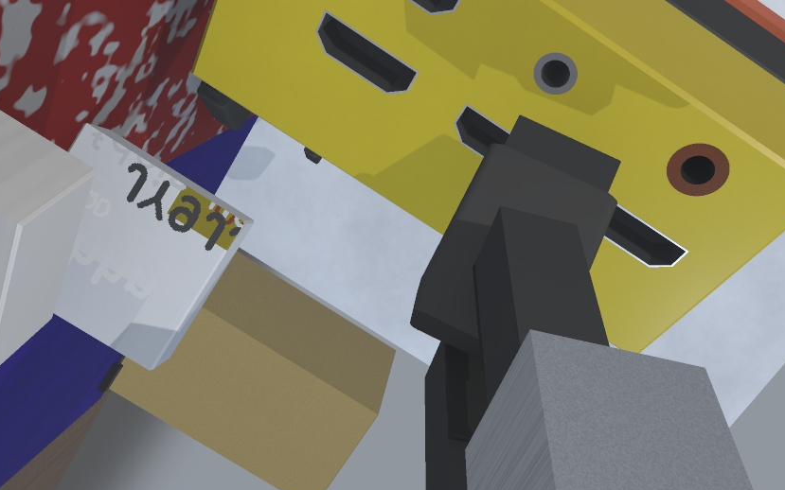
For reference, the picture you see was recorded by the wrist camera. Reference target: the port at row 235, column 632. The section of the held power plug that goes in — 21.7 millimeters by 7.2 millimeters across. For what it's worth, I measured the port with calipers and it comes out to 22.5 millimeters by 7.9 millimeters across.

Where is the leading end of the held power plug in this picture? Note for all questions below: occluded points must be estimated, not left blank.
(565, 146)

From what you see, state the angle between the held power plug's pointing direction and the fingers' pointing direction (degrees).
35

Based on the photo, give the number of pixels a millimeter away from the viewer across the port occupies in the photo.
3.8

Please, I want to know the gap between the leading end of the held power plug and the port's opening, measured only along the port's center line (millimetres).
8.8

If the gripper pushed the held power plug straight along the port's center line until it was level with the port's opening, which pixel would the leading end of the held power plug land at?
(571, 127)

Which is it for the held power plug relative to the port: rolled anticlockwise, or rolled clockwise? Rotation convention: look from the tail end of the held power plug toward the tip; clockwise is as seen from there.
Anticlockwise

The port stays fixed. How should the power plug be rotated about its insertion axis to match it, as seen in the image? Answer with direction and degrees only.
clockwise 12 degrees

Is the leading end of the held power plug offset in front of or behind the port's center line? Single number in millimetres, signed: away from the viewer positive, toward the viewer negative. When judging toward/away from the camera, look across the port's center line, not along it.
-23.1

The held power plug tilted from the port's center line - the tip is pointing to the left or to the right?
Right

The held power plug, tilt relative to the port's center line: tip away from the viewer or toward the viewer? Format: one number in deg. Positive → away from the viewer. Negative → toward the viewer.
-25

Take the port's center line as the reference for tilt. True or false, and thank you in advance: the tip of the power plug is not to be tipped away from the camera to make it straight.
False
